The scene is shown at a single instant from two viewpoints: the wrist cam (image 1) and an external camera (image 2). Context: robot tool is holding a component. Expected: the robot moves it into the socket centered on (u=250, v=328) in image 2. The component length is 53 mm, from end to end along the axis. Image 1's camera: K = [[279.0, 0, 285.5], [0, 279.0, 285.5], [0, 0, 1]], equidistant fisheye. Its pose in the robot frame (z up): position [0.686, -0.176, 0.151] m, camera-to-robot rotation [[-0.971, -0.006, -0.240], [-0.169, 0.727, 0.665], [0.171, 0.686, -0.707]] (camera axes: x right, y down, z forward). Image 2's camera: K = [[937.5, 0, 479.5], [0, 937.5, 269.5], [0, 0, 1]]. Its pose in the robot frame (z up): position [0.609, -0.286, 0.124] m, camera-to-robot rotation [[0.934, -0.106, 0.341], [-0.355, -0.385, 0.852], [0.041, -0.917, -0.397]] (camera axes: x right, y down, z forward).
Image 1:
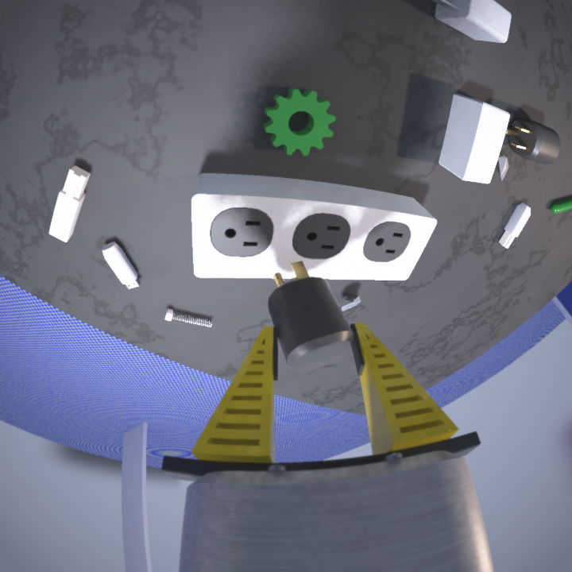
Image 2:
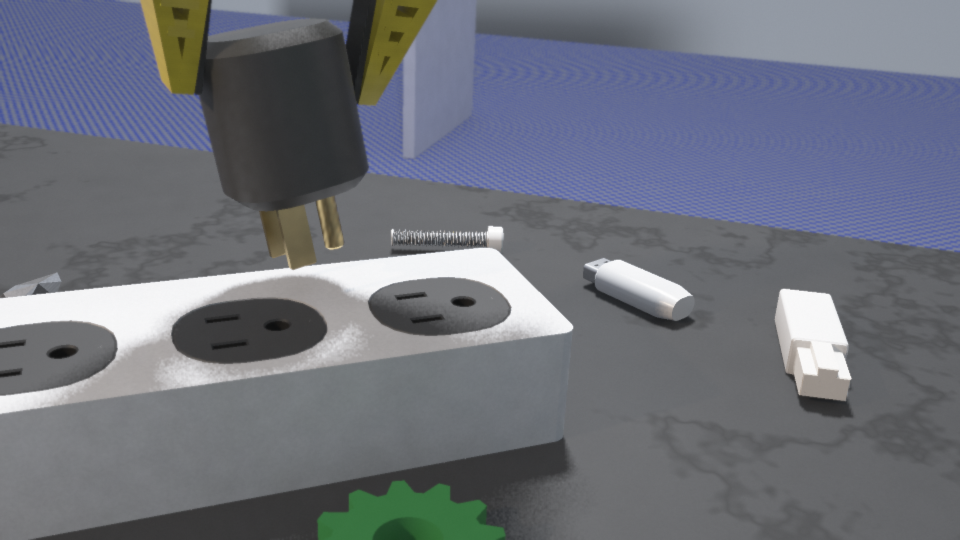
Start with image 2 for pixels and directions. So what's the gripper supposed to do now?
Swing the component's tail end 10 deg right and 4 deg closer to the camera, pivoting on its tip. Twist it 12 deg clockwise, as seen from its tail end. Shift the component 14.8 mm left and 21.2 mm closer to the camera. Then push it straight in.
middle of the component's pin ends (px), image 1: (287, 272)
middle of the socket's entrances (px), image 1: (321, 237)
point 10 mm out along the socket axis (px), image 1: (327, 248)
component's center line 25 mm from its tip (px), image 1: (302, 308)
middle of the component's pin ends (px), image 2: (313, 253)
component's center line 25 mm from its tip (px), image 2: (290, 152)
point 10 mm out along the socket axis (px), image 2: (247, 286)
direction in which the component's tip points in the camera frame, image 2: [0.14, 0.92, 0.36]
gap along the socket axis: 8.2 mm
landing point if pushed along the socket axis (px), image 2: (314, 285)
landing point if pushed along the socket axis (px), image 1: (284, 263)

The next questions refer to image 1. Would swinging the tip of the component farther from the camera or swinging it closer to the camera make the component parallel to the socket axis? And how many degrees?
10 deg farther

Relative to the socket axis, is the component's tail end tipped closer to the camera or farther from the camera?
farther

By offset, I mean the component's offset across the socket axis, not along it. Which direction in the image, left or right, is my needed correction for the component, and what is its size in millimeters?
Right, 24.6 mm

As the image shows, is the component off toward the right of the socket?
No
